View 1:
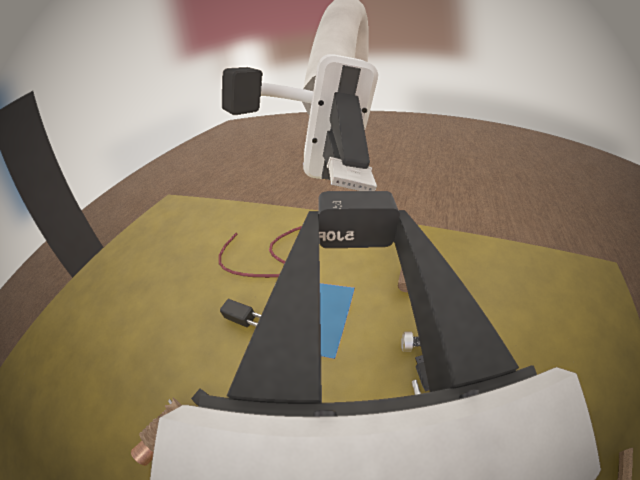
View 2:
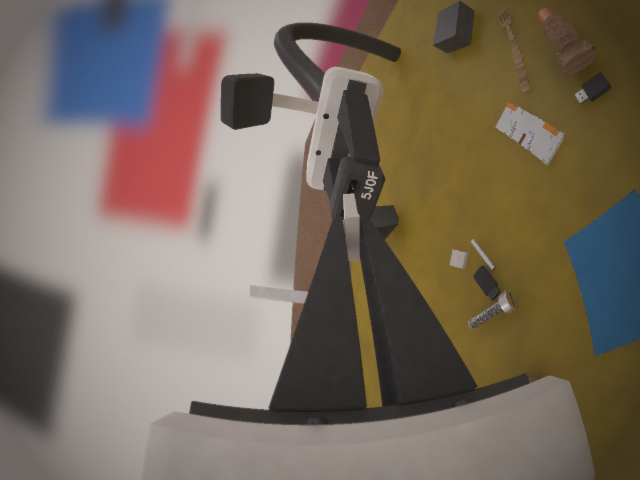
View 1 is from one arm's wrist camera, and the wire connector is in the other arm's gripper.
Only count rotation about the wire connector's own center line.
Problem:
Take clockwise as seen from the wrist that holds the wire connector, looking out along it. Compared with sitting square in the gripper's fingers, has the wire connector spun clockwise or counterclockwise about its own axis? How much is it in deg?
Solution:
Counterclockwise, 6°
